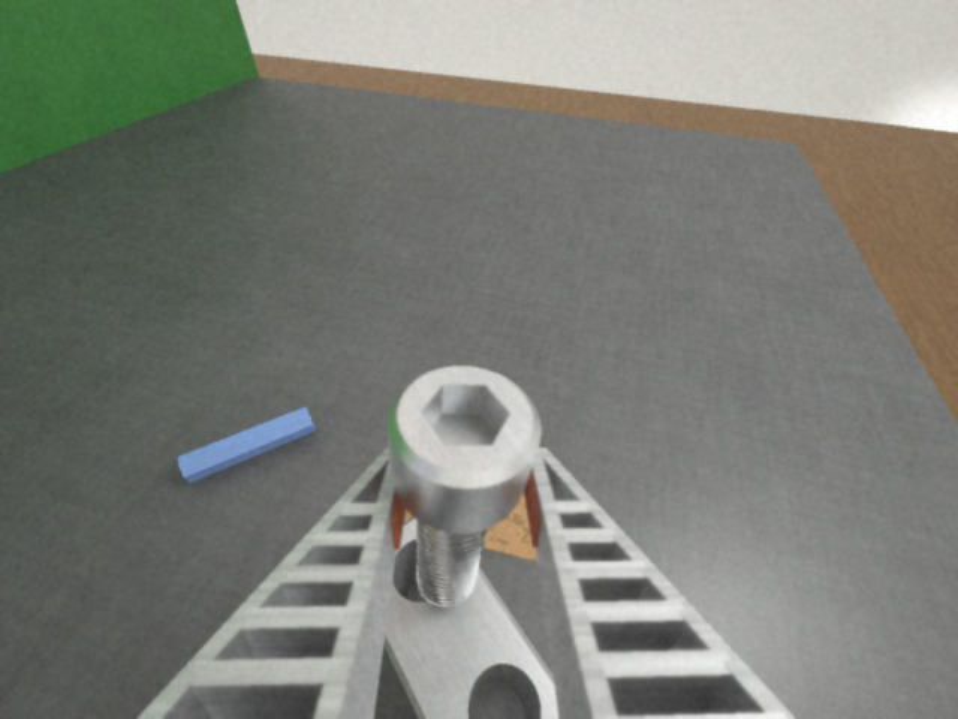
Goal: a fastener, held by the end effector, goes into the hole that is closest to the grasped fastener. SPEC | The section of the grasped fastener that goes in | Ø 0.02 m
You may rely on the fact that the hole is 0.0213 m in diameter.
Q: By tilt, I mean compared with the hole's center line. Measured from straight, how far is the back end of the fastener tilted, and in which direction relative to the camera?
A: 3°, away from the camera
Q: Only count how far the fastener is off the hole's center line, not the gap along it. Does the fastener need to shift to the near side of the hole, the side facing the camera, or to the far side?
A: far
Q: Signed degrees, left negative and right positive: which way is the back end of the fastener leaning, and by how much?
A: +5°
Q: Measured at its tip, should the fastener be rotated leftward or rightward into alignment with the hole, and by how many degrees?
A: Rightward, 5°
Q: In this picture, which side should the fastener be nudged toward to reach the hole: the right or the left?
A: It should be nudged toward the left.
